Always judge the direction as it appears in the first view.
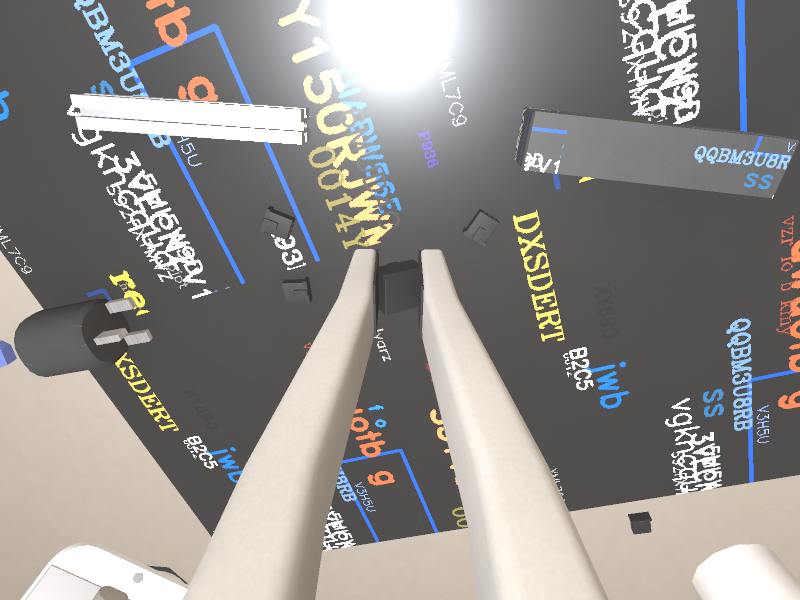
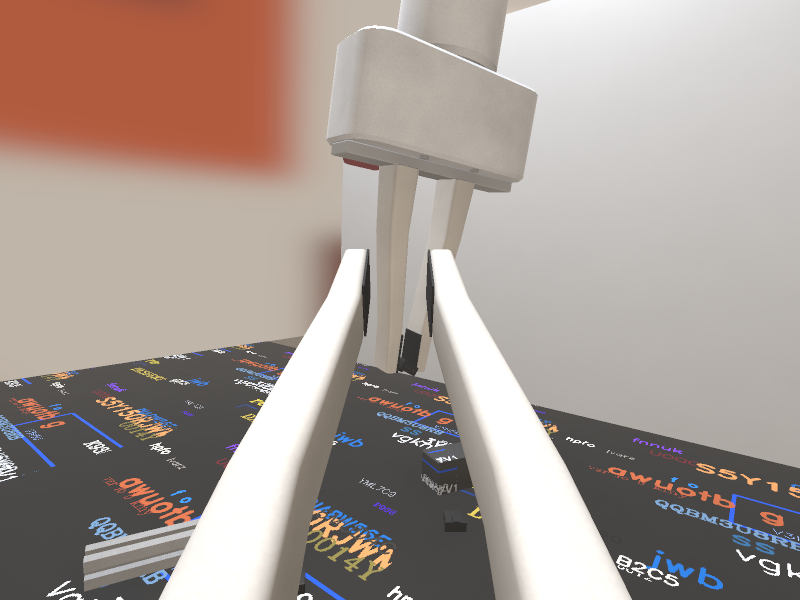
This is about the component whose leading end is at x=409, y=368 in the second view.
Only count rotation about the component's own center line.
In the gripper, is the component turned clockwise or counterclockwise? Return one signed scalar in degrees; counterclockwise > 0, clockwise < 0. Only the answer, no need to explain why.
29

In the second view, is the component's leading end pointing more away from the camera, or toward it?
Toward
